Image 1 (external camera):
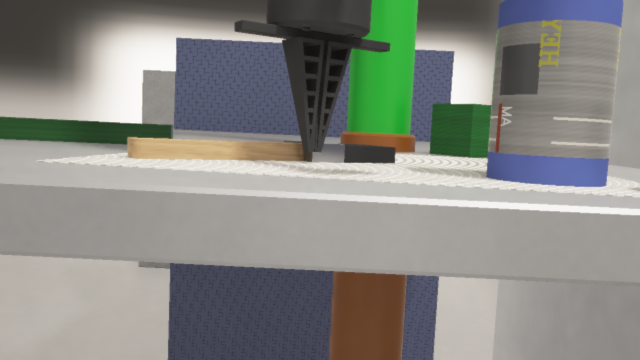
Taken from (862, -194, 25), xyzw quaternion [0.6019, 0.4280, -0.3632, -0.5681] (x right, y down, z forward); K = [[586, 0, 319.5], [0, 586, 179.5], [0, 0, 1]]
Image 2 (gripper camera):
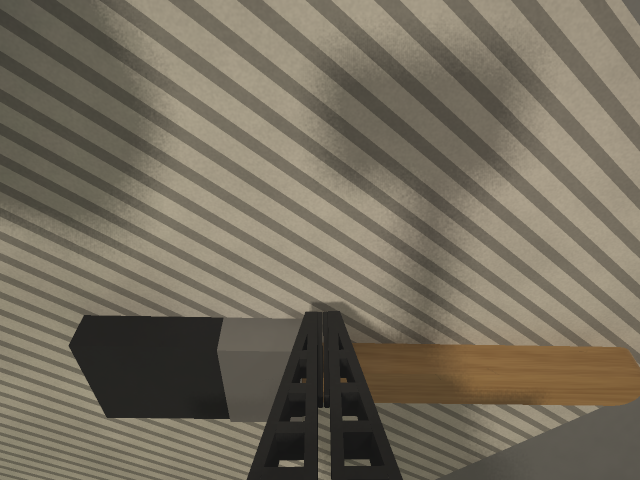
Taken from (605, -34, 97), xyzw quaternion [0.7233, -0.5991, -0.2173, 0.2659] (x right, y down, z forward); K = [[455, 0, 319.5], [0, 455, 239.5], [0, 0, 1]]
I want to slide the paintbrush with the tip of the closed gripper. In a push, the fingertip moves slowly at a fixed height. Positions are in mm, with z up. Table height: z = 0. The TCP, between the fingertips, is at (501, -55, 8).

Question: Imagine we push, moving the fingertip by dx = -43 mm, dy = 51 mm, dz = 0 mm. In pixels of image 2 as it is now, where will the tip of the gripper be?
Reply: (154, 379)

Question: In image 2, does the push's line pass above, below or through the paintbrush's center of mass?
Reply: Above it

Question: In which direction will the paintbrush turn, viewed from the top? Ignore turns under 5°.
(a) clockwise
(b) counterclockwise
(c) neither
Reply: b
